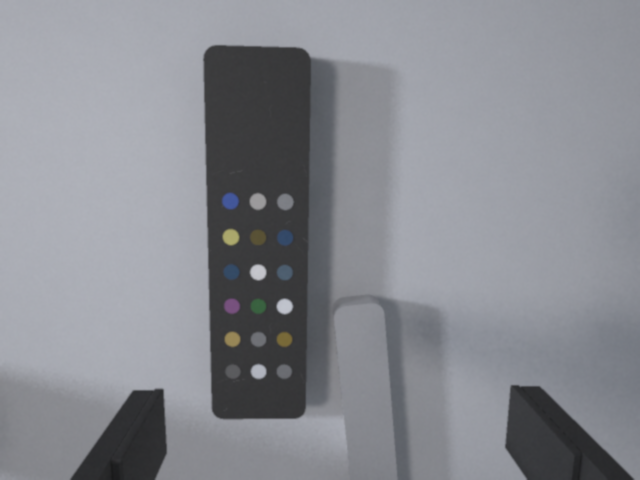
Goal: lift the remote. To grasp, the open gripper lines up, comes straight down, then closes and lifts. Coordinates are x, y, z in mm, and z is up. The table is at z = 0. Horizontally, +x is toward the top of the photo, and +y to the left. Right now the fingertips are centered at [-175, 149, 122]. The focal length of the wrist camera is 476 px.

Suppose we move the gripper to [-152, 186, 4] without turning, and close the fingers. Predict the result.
It's held firmly, and lifts cleanly.

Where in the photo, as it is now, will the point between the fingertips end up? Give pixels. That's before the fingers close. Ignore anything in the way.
[244, 240]

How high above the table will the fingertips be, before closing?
4 mm
